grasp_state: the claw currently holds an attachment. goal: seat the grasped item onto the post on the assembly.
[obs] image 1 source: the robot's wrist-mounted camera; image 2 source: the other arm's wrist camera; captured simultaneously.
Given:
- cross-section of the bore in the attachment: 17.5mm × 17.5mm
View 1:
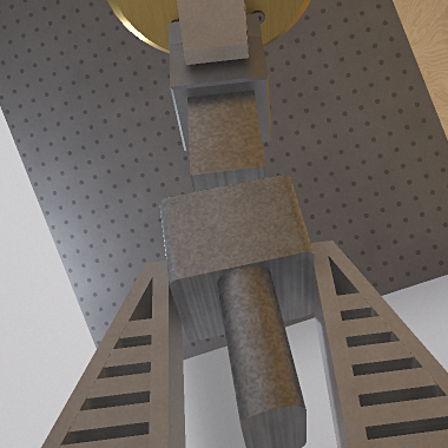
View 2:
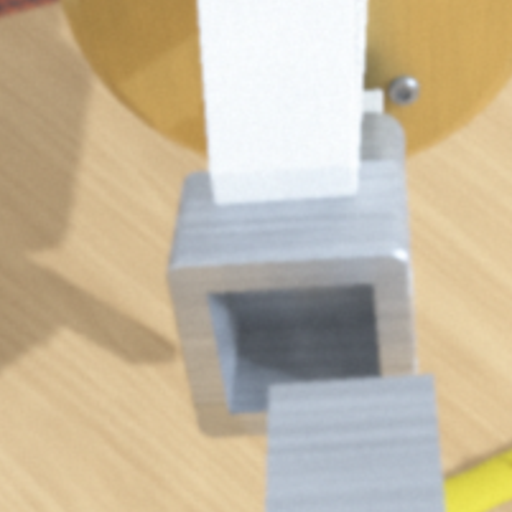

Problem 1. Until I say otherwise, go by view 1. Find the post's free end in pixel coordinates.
(231, 193)
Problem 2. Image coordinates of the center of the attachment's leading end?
(230, 221)
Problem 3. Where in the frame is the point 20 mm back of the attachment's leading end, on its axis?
(249, 312)
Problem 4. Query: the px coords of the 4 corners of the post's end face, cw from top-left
(190, 175), (265, 166), (268, 210), (199, 218)
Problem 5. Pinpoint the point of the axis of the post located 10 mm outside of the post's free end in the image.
(234, 231)
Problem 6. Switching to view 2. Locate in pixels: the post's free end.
(357, 432)
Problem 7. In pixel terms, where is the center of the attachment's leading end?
(298, 351)
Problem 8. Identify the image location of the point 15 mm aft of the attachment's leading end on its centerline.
(303, 268)
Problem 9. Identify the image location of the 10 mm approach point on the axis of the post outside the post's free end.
(355, 361)
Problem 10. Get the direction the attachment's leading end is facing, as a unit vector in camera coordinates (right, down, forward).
[0.02, 0.64, -0.76]
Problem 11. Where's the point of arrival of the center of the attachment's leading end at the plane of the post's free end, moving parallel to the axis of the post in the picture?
(297, 433)
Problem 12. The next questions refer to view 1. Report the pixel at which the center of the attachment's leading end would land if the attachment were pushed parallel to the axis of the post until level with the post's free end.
(226, 176)
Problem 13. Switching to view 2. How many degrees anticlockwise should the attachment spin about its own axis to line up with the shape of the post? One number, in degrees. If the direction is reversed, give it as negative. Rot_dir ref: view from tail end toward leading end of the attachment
0
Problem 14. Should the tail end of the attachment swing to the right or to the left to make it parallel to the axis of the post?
Left
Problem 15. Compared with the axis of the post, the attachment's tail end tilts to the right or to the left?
Right
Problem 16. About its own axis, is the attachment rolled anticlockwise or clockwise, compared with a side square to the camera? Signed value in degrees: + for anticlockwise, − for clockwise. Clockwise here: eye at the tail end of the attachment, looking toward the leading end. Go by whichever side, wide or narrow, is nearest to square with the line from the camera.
-8
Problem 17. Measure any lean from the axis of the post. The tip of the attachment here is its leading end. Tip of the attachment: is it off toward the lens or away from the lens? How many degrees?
Toward the lens, 6°
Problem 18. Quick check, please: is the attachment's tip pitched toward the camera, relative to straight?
Yes
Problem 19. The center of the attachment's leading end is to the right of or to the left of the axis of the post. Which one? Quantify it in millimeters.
6.1 mm left
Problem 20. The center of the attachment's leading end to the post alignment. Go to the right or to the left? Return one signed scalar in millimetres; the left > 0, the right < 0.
-6.1
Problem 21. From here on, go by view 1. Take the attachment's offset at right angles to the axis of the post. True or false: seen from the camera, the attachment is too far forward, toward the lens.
True
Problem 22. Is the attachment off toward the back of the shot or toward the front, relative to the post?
Toward the front
